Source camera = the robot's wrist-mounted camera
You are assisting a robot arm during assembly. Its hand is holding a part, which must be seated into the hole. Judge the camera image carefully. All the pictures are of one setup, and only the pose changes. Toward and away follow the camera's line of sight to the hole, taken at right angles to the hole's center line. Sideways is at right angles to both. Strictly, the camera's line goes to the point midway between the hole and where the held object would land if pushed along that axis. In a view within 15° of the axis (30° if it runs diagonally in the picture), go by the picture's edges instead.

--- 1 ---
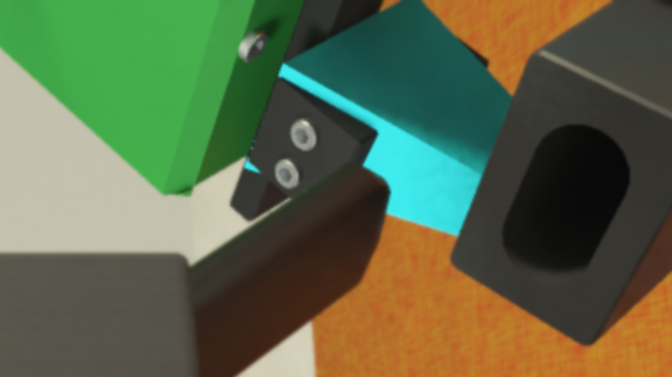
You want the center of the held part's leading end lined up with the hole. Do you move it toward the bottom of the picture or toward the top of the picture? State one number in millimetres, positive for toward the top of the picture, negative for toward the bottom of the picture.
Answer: -12.6
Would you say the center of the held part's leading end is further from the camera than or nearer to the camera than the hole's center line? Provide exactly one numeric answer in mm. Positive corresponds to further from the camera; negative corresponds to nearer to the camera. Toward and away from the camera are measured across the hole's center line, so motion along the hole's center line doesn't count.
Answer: 1.9
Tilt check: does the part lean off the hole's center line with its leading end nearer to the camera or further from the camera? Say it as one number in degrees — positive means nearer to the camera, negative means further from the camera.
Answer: 1
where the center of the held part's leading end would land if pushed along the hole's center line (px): [485, 133]

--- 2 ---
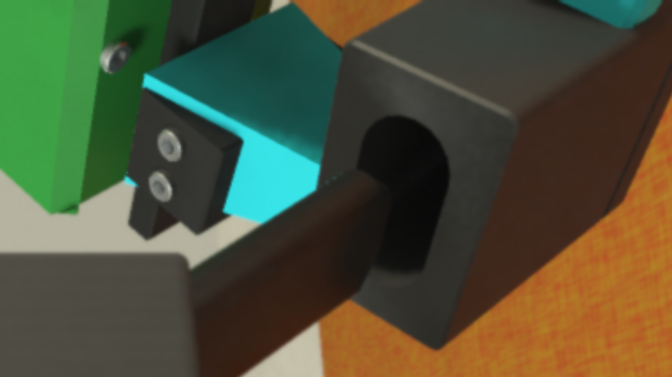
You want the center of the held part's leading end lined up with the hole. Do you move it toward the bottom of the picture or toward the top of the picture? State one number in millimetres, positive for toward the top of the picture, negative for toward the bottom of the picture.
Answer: 0.0
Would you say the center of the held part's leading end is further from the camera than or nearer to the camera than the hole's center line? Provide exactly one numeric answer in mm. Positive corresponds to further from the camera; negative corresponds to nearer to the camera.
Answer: 0.0
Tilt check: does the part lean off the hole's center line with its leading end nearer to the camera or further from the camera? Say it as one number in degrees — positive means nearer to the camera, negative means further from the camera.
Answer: 0
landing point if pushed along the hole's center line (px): [393, 205]

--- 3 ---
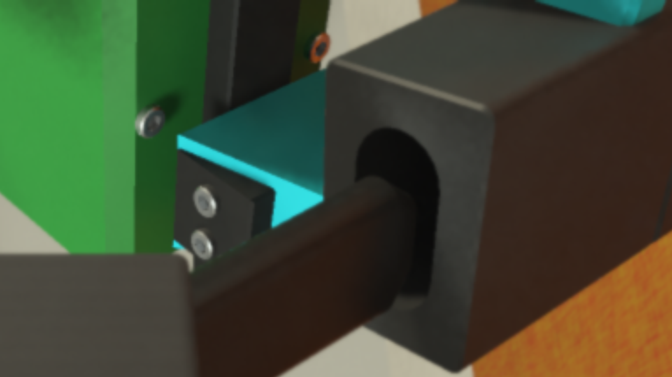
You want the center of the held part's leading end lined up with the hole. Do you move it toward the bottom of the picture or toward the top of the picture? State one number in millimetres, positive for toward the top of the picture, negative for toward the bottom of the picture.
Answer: 1.3
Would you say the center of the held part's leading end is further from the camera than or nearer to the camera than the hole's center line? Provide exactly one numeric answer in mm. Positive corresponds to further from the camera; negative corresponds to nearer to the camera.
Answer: -1.2
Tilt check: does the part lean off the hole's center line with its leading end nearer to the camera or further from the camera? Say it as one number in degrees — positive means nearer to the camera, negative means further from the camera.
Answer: 0
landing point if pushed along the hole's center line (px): [405, 229]

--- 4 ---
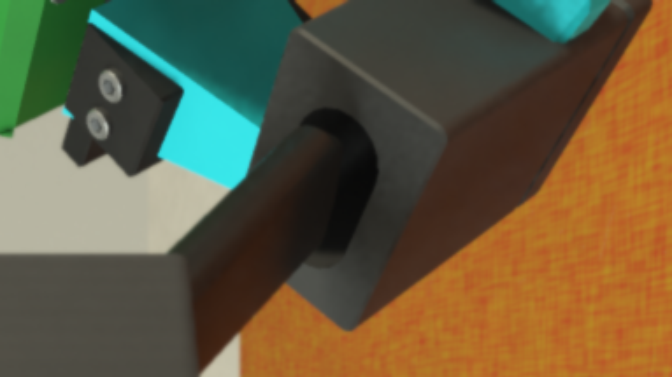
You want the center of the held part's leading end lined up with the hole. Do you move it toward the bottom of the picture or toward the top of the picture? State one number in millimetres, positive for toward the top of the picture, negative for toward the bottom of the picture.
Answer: -1.9
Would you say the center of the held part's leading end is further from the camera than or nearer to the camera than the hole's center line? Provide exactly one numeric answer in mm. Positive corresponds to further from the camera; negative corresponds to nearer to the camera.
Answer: -3.5
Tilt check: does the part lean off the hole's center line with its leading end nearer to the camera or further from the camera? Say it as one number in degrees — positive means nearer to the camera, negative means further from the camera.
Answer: -3
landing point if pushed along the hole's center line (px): [332, 166]

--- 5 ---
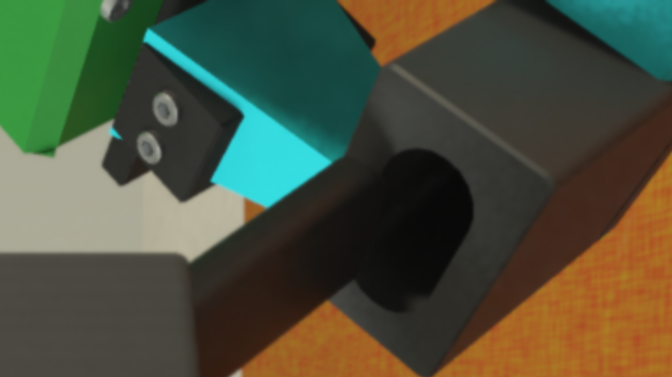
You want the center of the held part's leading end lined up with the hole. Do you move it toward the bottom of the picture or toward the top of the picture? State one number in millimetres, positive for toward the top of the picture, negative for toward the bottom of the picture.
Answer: -5.1
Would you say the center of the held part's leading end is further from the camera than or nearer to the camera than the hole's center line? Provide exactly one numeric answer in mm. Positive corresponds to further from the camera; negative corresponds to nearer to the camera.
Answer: 2.1
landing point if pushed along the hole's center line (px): [368, 205]

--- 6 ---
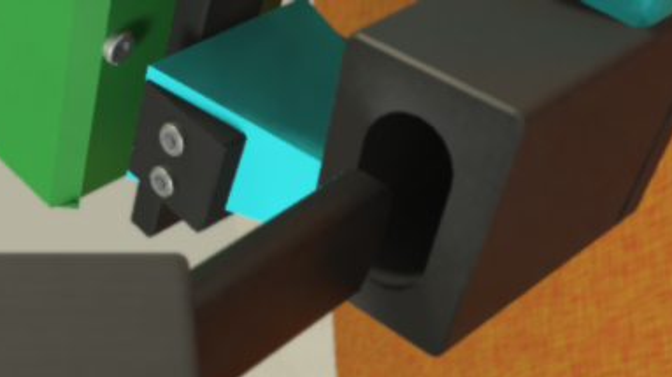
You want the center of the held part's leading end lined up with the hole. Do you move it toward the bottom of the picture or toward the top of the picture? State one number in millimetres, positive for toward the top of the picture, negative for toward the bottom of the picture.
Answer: 0.0
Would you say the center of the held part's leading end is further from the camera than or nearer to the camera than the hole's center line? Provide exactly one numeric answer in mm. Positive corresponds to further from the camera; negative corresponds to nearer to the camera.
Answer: 3.0
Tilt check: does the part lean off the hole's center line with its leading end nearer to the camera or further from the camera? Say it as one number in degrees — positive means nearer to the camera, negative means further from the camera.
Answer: -1
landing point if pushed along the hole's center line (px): [377, 217]

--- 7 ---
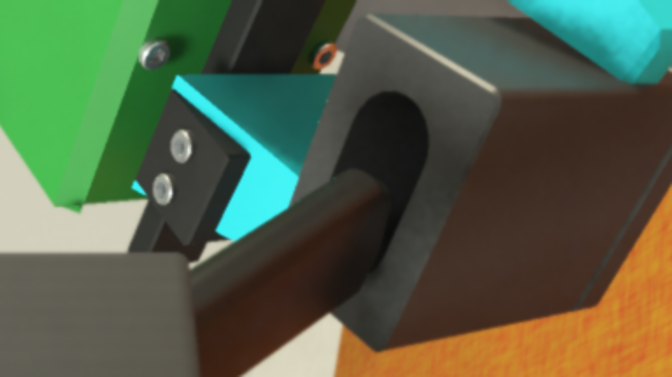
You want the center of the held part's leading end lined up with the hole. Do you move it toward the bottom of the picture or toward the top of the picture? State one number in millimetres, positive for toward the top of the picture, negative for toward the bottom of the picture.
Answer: 3.5
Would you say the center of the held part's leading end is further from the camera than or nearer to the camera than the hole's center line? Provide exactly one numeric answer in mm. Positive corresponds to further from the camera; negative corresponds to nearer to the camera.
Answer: -1.8
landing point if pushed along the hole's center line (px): [382, 218]

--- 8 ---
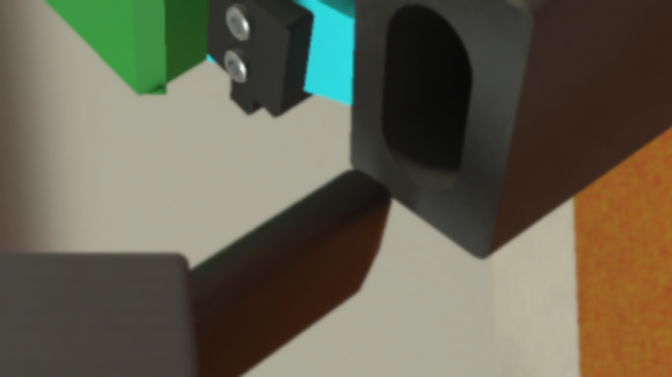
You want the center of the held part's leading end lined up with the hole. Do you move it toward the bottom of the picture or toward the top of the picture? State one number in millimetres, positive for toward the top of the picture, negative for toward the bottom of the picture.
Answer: 7.2
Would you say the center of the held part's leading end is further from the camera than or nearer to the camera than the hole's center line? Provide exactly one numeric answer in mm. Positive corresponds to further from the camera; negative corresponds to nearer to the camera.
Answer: 10.7
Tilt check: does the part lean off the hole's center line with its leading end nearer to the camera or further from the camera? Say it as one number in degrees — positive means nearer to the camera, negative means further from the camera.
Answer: -16
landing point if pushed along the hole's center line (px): [411, 193]
